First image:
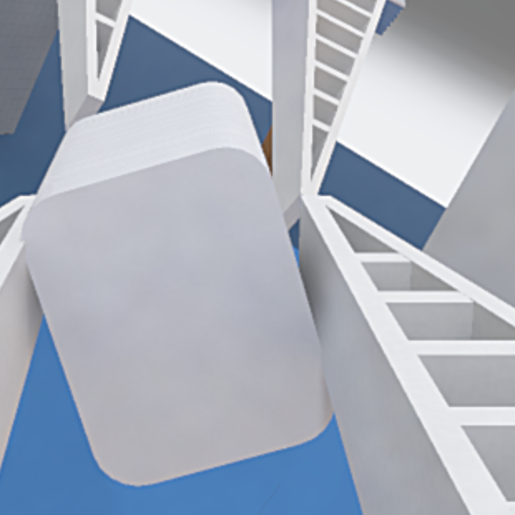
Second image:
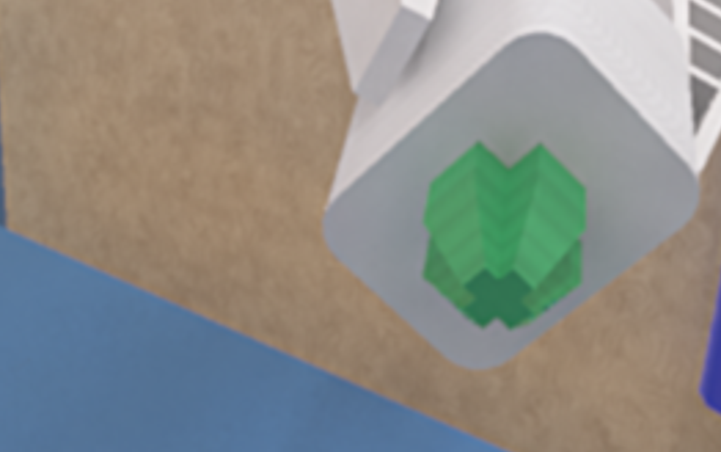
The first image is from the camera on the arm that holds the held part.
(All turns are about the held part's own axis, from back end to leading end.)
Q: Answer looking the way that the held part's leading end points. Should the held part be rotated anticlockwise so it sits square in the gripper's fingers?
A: No
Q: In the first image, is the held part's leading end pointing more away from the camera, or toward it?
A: Away
